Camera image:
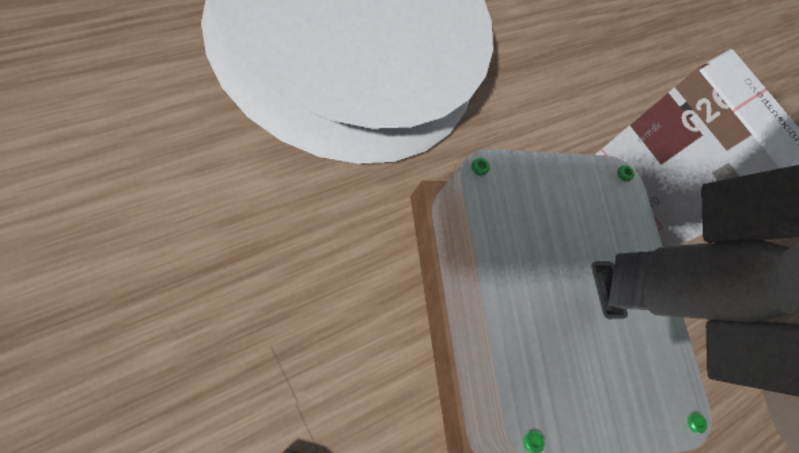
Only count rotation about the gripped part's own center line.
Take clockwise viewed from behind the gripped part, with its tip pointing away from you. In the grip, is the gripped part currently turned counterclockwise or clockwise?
clockwise

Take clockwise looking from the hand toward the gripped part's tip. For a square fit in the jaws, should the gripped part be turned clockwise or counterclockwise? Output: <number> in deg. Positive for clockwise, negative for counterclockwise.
-12
